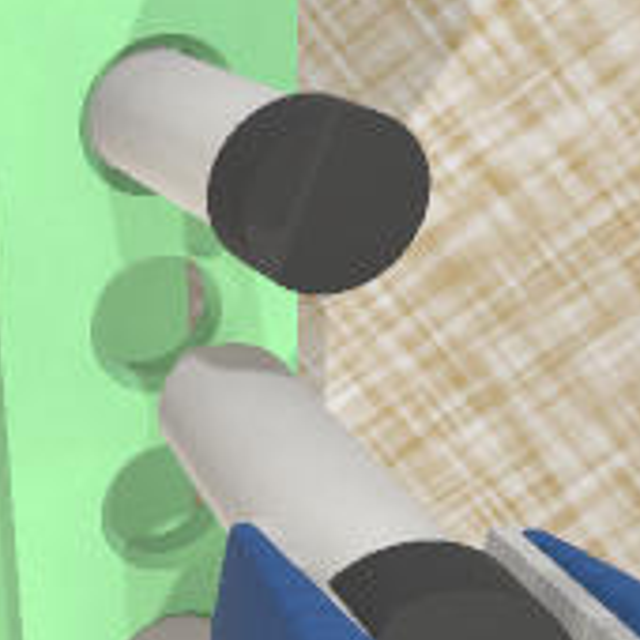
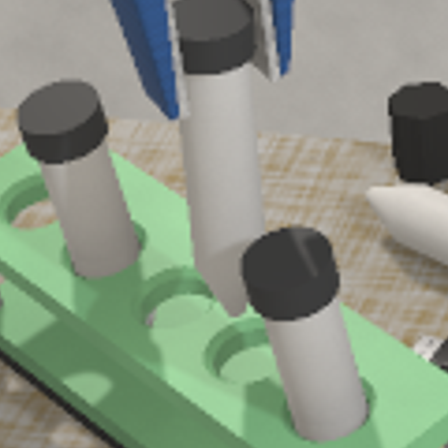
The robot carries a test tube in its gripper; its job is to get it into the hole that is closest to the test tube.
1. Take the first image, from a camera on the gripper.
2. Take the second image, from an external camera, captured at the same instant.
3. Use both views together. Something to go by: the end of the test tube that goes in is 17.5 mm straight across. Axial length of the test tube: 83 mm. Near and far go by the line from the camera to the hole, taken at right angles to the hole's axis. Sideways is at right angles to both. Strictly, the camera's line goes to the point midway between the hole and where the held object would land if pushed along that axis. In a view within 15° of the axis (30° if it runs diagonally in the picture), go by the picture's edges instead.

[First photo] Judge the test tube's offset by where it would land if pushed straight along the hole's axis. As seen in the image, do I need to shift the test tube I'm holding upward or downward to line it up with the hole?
upward
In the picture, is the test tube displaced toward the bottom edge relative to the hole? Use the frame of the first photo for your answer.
Yes
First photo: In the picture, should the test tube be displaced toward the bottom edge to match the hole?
No
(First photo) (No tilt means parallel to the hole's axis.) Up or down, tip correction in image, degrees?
Down 5.4°
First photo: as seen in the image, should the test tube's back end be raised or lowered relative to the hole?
it should be raised.
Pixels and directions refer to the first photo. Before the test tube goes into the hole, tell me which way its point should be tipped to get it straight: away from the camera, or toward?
Toward
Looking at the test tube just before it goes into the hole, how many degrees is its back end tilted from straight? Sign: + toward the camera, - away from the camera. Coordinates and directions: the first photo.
+7.7°
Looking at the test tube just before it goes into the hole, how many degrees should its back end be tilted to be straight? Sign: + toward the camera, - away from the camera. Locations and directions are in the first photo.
-7.7°
